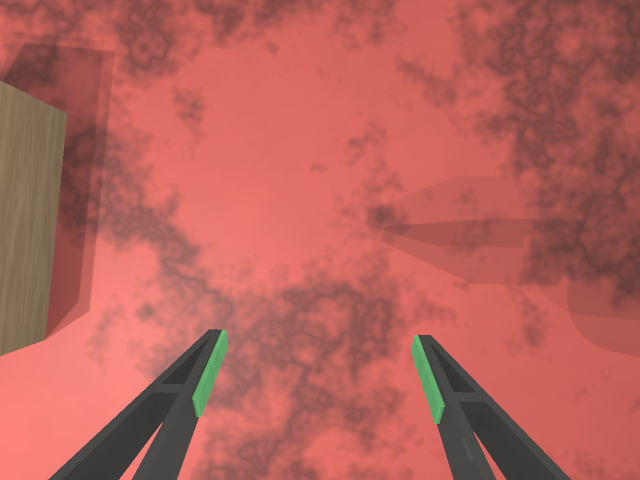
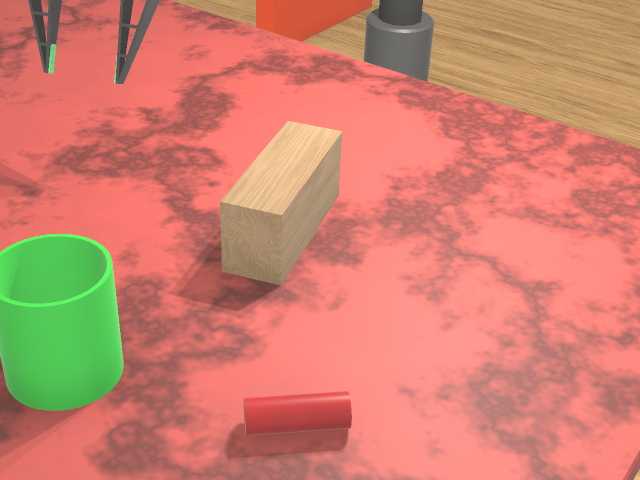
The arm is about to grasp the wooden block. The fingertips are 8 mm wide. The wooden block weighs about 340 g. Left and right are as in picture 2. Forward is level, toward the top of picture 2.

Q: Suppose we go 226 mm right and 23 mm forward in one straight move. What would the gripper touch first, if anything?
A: Nothing
